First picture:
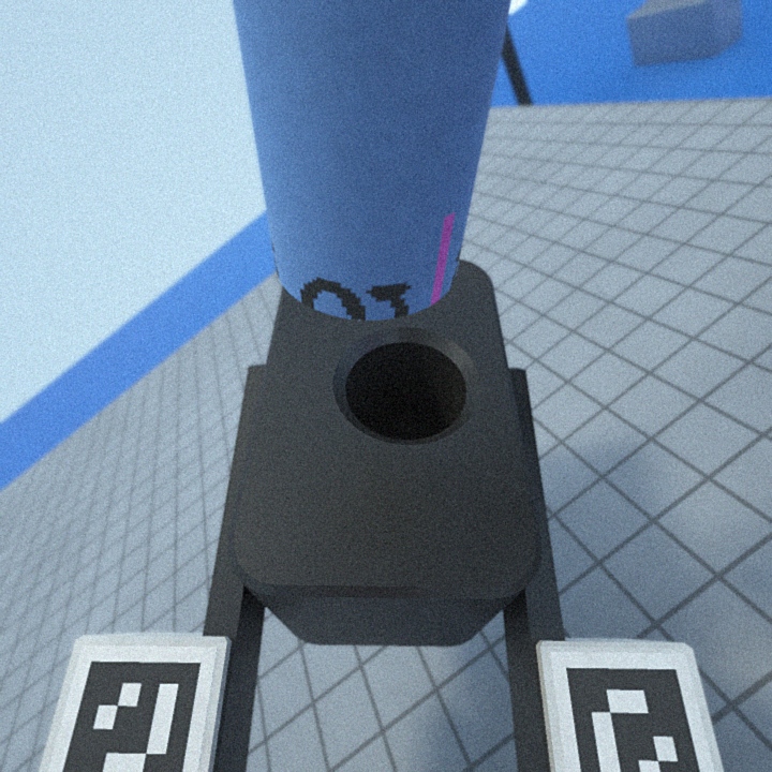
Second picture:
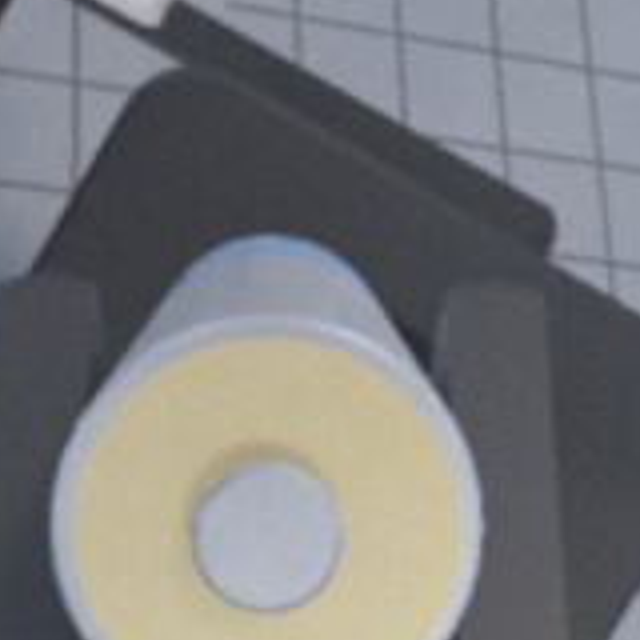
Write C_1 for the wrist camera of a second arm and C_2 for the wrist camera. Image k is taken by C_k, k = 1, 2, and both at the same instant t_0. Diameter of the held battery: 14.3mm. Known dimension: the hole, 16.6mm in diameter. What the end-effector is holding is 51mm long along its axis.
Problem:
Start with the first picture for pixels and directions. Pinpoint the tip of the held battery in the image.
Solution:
(366, 263)
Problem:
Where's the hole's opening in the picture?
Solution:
(406, 380)
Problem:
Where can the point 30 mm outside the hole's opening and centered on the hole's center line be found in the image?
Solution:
(421, 158)
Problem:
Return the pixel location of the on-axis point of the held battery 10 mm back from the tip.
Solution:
(369, 129)
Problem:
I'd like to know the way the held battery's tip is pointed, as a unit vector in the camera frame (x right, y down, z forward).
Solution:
[-0.05, 0.64, 0.77]
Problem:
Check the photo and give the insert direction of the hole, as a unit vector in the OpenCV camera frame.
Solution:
[-0.01, 0.59, 0.81]
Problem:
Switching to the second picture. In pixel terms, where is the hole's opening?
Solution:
(336, 431)
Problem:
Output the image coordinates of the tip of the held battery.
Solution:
(270, 350)
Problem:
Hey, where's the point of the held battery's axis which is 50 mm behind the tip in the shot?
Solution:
(267, 531)
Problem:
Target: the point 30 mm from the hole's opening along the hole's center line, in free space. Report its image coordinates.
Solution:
(340, 481)
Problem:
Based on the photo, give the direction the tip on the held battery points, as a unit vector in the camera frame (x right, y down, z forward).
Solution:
[-0.03, -0.10, 0.99]
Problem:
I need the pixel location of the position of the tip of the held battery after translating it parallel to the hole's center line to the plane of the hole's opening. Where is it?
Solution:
(281, 333)
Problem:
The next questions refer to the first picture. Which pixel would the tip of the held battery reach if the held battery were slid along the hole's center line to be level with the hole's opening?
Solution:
(372, 428)
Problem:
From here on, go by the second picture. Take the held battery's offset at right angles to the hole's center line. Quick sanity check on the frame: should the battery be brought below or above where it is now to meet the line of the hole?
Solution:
Below
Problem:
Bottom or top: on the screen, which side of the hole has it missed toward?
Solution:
top
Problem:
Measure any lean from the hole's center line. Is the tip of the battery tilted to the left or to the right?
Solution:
The tip is tilted to the left.
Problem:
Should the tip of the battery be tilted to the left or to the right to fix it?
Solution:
The tip should be tilted to the right.
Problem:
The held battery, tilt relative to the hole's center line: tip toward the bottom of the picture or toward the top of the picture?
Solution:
up
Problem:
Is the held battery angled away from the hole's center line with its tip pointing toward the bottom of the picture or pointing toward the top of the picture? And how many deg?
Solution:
up, 4°
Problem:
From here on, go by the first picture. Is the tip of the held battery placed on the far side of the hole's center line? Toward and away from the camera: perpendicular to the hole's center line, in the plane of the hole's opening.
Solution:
no
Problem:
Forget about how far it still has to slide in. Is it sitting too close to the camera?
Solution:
Yes
